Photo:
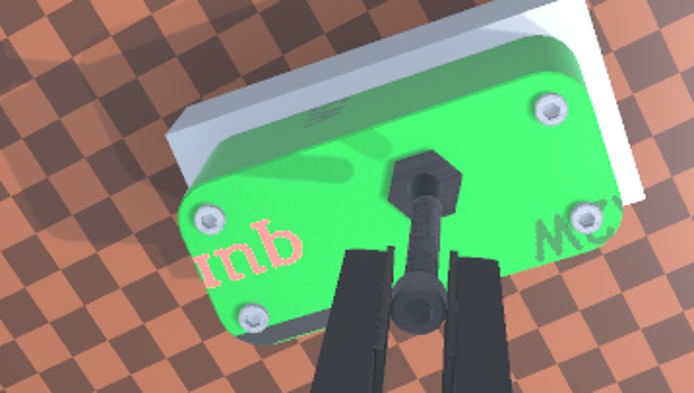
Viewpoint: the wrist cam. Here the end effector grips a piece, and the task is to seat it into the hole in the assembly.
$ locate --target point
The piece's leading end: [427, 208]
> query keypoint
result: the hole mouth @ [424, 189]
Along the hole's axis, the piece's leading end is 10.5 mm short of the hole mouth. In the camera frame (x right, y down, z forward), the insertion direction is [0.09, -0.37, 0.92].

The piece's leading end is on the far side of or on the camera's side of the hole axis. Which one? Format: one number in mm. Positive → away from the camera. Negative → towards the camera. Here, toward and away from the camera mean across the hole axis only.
-1.3

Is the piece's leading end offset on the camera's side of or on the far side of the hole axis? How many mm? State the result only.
camera's side, 1.3 mm

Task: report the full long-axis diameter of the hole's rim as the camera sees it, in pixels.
34 px

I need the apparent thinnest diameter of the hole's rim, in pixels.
32 px

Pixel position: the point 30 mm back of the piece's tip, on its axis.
[418, 308]

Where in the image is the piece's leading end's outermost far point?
[426, 221]

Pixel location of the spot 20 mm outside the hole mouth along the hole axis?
[419, 245]

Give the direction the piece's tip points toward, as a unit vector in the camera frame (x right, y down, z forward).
[0.09, -0.37, 0.92]

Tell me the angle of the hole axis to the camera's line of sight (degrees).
20.8°

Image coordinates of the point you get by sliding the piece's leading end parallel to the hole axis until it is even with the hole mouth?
[429, 180]

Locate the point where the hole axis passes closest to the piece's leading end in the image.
[422, 216]

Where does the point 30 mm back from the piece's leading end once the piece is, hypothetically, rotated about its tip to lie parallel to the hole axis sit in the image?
[418, 308]
